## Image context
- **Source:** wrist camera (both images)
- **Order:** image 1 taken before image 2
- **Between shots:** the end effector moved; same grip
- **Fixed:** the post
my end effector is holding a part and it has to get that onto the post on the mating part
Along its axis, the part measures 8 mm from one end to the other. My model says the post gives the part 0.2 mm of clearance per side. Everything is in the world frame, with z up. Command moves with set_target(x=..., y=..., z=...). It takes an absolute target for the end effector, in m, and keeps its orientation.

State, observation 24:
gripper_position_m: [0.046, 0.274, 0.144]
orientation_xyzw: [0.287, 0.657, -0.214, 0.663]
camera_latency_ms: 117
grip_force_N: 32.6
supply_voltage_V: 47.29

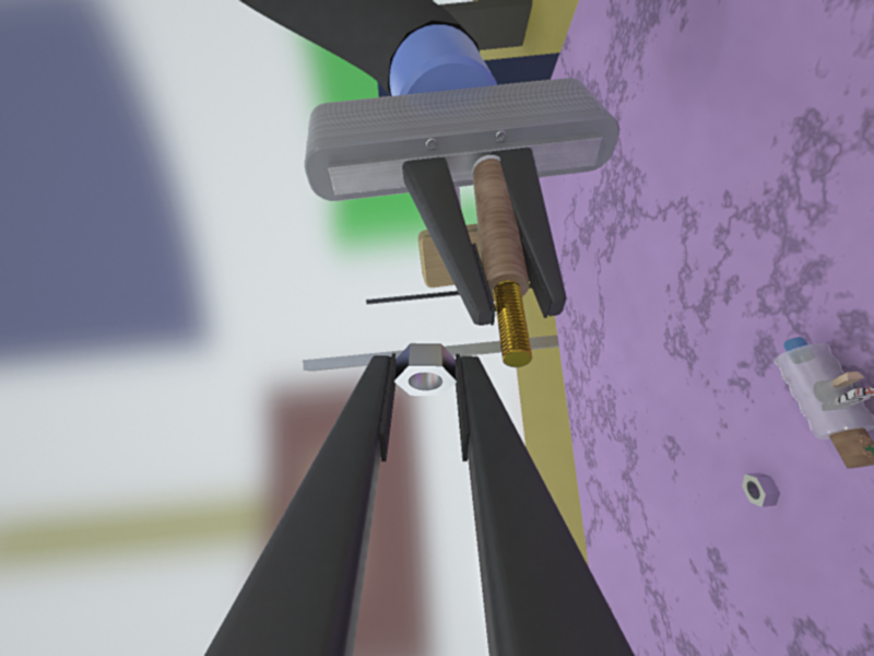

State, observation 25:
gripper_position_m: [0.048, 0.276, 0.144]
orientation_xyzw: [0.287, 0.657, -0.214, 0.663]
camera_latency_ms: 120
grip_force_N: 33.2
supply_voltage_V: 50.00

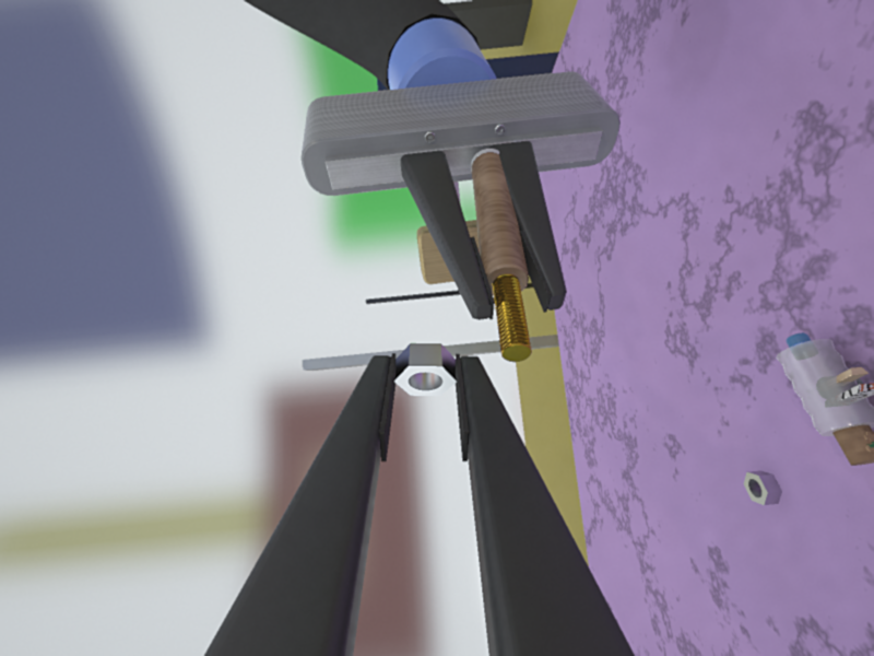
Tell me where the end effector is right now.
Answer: [0.048, 0.276, 0.144]
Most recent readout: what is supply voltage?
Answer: 50.00 V
